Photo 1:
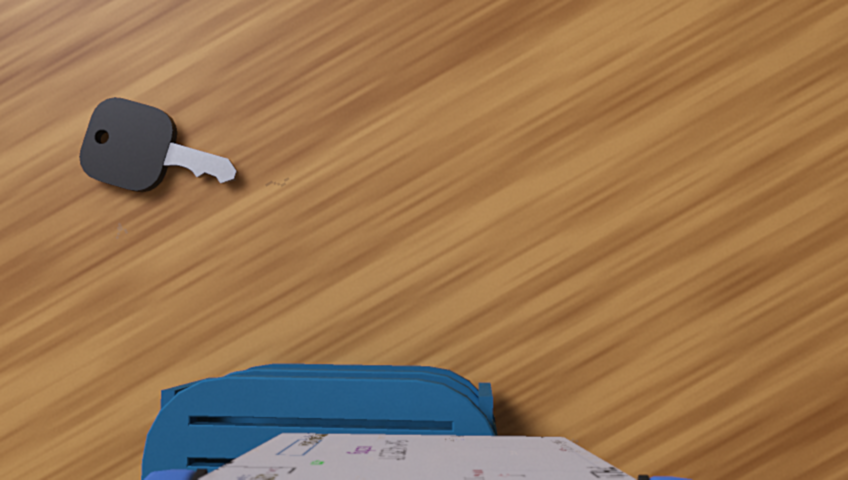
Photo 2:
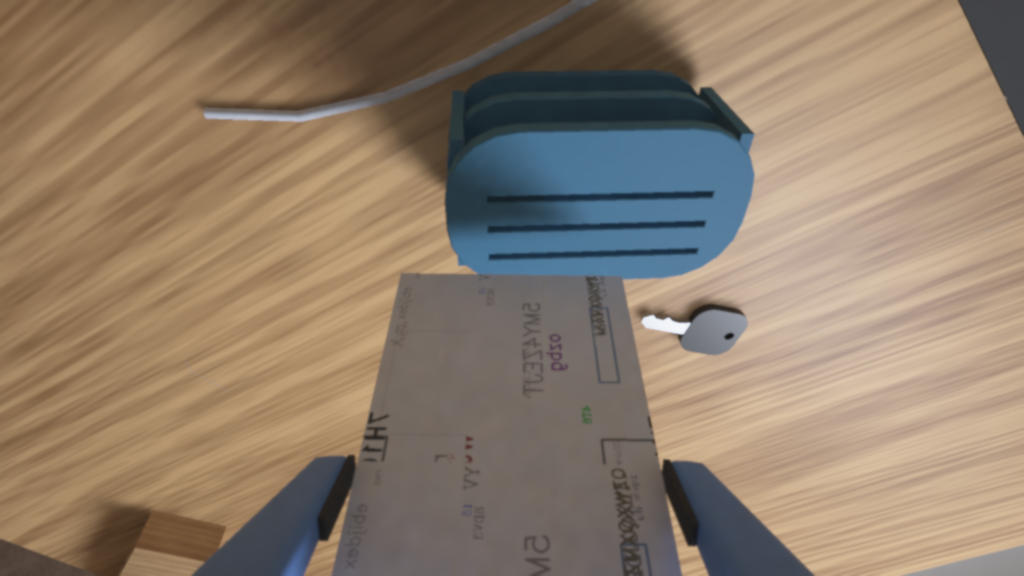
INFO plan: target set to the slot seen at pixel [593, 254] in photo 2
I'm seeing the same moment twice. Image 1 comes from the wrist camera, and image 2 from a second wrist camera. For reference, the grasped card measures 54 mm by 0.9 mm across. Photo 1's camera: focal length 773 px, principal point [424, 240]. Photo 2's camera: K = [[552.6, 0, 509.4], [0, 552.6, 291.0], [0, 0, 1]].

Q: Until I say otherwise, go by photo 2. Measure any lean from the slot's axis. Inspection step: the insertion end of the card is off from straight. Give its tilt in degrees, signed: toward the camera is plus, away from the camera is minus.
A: 3°
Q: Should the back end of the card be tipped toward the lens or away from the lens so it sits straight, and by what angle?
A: Toward the lens, 3°
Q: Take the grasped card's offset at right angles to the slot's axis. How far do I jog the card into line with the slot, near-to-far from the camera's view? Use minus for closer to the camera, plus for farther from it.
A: +5.4 mm
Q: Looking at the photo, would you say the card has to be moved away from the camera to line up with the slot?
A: Yes
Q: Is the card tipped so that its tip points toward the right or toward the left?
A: Its tip points toward the right.
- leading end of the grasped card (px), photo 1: [423, 437]
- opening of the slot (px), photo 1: [319, 423]
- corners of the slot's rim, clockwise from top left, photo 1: [192, 416], [449, 422], [449, 430], [192, 424]
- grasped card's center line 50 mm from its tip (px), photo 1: [422, 478]
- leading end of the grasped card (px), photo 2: [511, 275]
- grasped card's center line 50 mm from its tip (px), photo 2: [508, 461]
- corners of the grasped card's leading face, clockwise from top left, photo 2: [406, 272], [616, 275], [615, 278], [407, 275]
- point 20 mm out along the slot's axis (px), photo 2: [608, 304]
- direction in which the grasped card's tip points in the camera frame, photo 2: [0.01, -0.69, 0.72]
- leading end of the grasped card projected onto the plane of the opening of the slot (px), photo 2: [509, 253]
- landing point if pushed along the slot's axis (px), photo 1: [426, 430]
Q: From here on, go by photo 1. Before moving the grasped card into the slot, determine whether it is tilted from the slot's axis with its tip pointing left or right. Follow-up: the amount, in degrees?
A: left, 4°
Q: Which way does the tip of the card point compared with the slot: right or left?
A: Left
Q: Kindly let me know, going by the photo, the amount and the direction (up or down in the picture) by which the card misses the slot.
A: Down, 1.1 mm
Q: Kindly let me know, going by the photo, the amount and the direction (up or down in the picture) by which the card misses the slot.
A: Down, 1.1 mm
